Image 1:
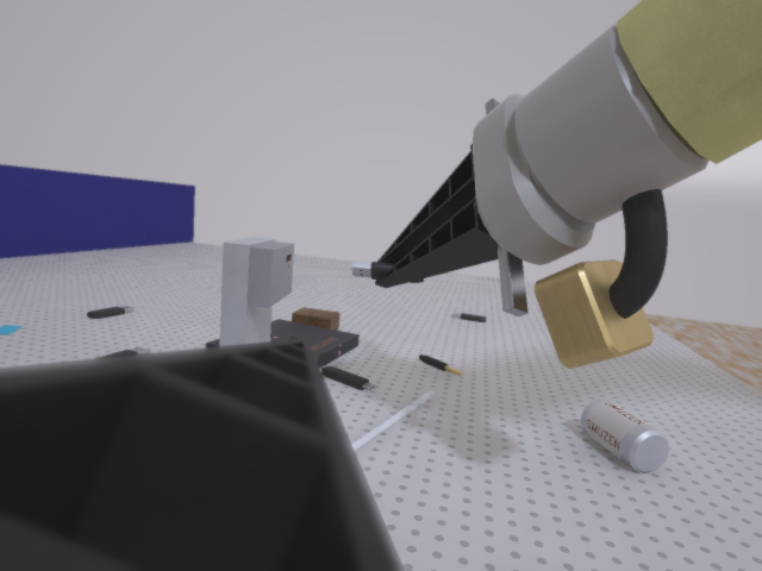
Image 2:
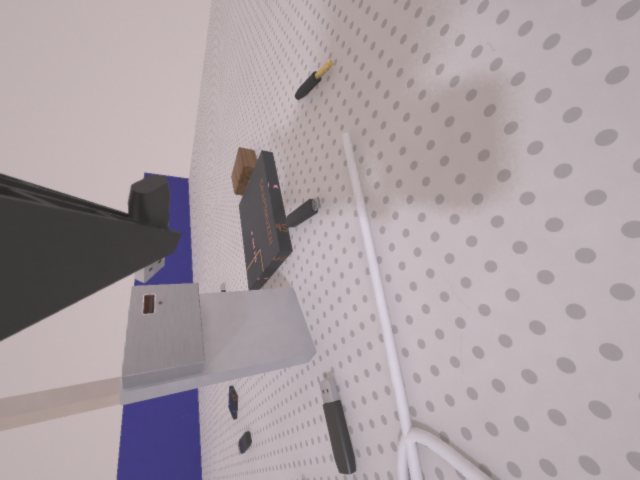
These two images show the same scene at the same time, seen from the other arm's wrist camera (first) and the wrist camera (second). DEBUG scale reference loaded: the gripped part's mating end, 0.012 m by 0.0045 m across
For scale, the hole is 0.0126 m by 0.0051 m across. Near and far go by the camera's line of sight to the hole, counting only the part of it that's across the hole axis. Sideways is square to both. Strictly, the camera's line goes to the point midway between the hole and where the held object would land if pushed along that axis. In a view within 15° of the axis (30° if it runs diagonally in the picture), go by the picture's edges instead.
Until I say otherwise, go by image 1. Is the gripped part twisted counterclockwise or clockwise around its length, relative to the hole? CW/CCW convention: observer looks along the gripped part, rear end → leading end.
Clockwise
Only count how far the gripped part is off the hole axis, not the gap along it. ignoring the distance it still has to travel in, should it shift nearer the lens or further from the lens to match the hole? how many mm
further from the lens, 14.9 mm
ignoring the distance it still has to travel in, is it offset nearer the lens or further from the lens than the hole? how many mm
nearer the lens, 14.9 mm
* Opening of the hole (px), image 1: [288, 258]
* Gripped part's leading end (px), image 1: [352, 268]
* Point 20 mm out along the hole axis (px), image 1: [318, 261]
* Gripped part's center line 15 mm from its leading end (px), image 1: [376, 270]
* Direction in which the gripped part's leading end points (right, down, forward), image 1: [-0.99, -0.09, 0.06]
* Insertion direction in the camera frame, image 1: [-0.99, -0.10, 0.05]
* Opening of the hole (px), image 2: [149, 303]
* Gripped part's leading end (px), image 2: [150, 271]
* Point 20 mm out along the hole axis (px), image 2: [149, 280]
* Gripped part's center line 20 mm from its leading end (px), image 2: [150, 238]
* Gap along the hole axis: 44.5 mm
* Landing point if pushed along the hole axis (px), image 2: [149, 328]
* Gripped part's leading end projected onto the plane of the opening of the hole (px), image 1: [282, 261]
